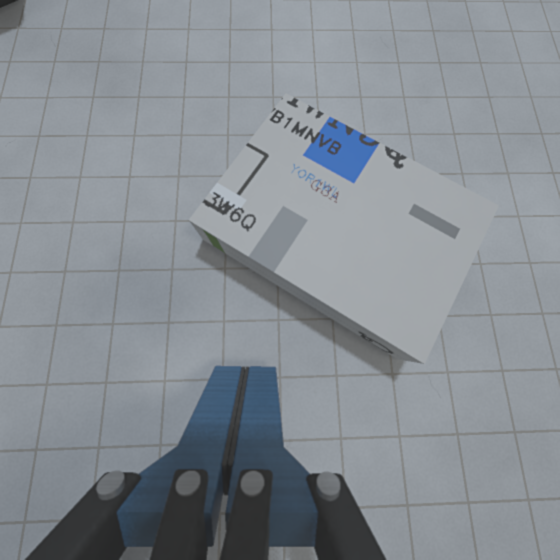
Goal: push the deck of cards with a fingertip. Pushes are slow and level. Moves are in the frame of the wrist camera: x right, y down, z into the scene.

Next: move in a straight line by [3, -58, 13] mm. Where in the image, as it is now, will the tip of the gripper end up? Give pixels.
[256, 224]

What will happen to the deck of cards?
It slides, and turns clockwise by about 25° (seen from above).

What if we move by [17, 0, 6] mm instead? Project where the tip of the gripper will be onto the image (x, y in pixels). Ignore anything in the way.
[292, 371]

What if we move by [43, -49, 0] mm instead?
[364, 243]

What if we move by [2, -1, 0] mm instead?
[251, 375]
